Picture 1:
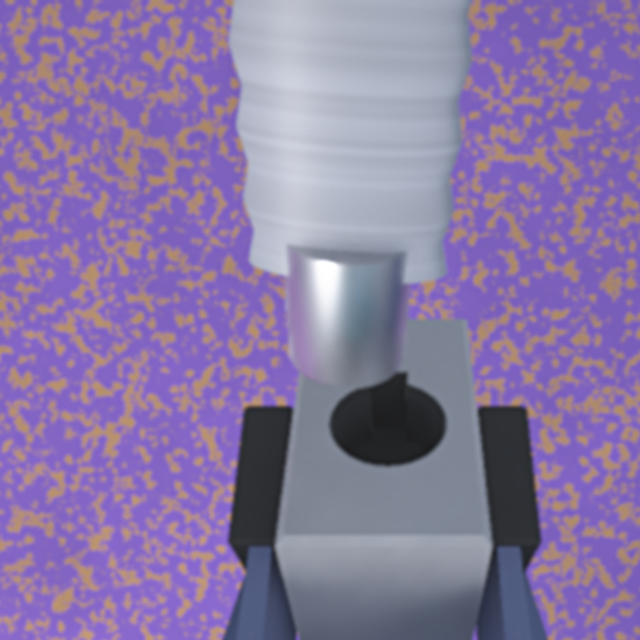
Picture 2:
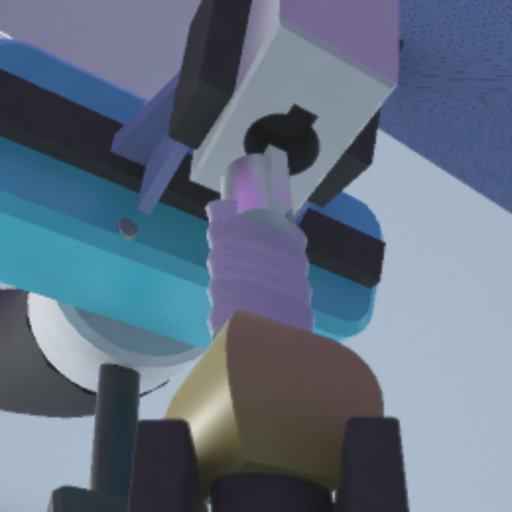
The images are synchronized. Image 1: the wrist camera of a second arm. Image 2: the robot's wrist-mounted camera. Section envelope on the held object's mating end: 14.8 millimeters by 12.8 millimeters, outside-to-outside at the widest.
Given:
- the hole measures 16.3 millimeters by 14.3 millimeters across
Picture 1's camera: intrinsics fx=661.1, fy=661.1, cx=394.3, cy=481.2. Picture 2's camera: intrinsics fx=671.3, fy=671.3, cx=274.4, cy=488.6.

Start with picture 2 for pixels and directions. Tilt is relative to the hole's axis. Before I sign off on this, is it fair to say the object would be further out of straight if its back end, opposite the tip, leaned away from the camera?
No

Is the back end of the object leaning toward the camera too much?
Yes

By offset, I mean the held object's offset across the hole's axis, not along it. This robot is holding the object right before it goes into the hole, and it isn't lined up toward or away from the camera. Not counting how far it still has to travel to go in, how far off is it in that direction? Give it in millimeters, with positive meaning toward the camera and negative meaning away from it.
+1.4 mm

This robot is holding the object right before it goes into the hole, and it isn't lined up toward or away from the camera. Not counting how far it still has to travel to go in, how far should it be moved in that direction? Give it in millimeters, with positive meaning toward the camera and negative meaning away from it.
-1.4 mm

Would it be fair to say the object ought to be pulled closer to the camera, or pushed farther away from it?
pushed

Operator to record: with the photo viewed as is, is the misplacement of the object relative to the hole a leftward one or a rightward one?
Leftward

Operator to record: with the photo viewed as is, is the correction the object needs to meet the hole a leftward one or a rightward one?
Rightward

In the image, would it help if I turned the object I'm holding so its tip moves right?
Yes

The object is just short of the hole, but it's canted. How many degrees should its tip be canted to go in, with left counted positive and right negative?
-6°
